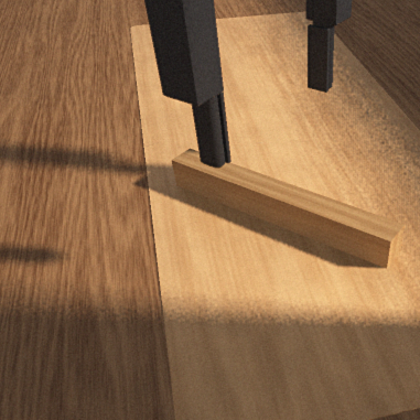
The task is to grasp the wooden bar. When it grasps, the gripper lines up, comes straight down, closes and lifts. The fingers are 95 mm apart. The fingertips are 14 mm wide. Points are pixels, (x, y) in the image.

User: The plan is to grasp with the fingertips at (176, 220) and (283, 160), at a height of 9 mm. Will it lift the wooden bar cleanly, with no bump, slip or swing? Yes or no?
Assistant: Yes
